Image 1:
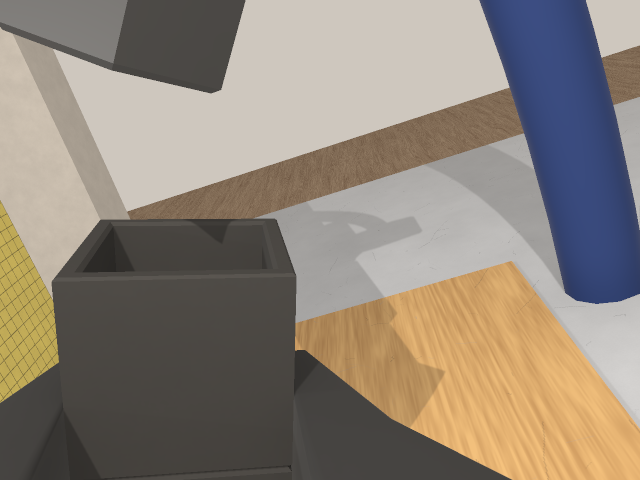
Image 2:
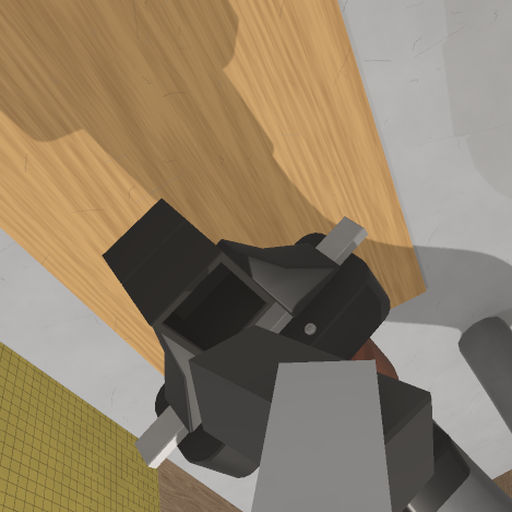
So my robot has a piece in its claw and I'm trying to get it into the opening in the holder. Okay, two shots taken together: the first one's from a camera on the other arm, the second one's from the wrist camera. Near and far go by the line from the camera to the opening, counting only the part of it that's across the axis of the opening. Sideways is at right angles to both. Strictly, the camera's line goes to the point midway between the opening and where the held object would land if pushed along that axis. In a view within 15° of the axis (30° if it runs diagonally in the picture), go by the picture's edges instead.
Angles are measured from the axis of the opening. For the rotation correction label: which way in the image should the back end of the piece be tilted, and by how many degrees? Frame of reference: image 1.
Left, 16°
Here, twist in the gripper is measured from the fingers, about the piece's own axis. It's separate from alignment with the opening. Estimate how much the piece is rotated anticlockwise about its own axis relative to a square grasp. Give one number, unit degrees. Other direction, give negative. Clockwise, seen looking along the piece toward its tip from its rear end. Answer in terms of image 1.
0
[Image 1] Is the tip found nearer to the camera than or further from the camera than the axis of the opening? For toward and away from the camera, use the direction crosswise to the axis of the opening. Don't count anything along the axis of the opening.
further
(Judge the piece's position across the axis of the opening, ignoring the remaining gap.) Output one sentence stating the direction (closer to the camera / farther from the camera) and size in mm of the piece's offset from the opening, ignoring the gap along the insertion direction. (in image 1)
The piece is 3.7 mm farther from the camera.
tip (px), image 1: [113, 63]
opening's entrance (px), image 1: [184, 242]
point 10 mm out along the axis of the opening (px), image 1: [182, 179]
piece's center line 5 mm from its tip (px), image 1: [121, 29]
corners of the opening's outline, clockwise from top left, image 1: [113, 222], [262, 221], [273, 267], [79, 271]
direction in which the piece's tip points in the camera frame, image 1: [-0.31, 0.92, 0.23]
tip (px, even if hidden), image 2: [227, 374]
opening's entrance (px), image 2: [218, 312]
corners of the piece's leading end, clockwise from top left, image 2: [189, 360], [250, 328], [260, 387], [203, 424]
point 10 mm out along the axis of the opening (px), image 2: [231, 326]
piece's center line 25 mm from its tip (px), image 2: [286, 404]
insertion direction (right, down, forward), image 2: [-0.61, -0.37, 0.70]
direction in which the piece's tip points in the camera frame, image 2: [-0.77, -0.16, 0.62]
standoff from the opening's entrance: 2.66 cm
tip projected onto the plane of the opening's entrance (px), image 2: [192, 330]
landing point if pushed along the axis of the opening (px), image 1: [123, 238]
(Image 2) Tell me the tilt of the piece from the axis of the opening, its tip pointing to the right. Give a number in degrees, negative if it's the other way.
-16
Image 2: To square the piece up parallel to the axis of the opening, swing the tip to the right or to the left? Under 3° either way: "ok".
right
